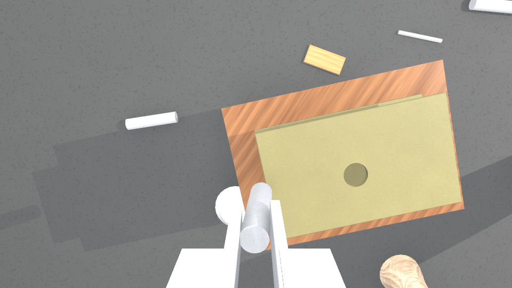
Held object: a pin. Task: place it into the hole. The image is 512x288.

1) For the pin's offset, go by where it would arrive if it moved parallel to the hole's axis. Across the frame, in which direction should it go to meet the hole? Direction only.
right
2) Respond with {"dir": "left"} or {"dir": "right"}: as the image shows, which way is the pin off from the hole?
{"dir": "left"}
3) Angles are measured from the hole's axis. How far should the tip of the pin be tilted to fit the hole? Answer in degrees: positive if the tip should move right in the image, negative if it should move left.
-4°
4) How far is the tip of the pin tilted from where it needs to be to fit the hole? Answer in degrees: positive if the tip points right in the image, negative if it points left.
+4°
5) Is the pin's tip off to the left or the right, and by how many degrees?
The right, 4°
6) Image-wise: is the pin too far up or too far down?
Too far down
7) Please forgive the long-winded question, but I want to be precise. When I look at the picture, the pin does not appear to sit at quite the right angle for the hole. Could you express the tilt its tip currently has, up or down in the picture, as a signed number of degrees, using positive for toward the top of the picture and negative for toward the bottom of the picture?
+4°
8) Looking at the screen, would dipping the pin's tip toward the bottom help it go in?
Yes
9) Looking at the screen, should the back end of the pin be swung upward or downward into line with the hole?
upward
